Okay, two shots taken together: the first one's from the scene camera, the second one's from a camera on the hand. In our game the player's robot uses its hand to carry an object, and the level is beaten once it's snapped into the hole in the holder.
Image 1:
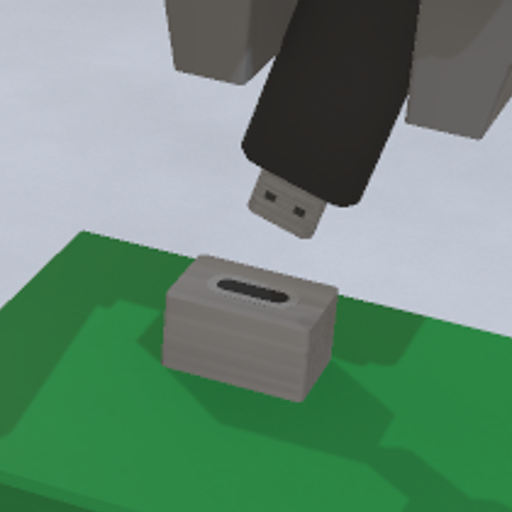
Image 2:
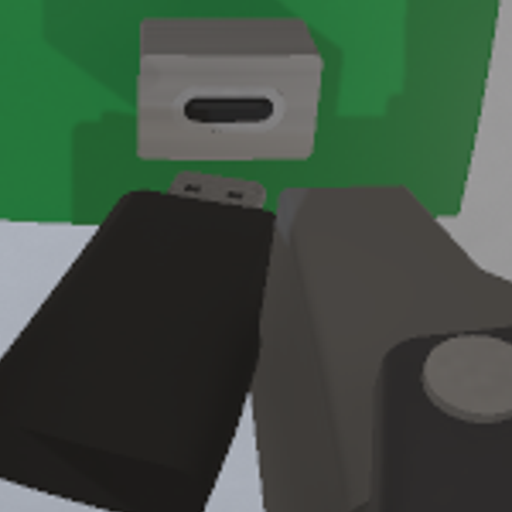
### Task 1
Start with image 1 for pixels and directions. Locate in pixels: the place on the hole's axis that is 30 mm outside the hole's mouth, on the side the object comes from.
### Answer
[276, 44]

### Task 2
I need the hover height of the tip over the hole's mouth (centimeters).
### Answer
0.73 cm

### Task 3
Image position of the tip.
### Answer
[279, 221]

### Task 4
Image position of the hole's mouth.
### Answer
[253, 291]

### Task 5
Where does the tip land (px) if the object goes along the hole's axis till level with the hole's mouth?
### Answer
[273, 278]

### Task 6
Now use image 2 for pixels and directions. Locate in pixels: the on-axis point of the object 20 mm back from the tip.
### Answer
[158, 314]

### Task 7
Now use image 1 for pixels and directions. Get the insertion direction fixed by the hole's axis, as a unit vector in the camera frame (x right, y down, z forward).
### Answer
[-0.06, 0.92, 0.38]

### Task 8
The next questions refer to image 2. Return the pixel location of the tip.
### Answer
[220, 187]

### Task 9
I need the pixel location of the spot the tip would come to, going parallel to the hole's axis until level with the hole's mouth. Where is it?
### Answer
[215, 146]

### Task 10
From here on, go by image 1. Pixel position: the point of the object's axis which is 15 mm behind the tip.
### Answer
[323, 118]

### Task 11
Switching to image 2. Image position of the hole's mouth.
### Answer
[228, 109]

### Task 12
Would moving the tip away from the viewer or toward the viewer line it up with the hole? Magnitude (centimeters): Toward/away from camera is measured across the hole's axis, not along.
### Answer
toward, 0.38 cm

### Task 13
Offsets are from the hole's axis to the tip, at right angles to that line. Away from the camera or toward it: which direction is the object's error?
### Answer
Away from the camera.

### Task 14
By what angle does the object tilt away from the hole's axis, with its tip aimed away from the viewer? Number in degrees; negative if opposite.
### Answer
9

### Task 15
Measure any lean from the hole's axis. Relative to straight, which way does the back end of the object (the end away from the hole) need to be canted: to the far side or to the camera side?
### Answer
Far side
